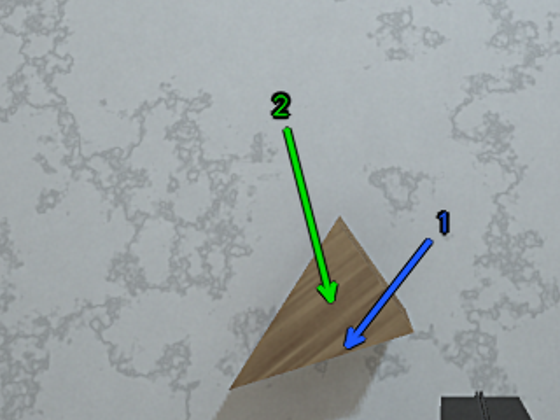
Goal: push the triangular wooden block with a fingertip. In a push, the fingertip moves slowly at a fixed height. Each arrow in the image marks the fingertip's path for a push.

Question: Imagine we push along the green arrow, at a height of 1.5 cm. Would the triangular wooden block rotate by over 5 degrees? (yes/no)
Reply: yes
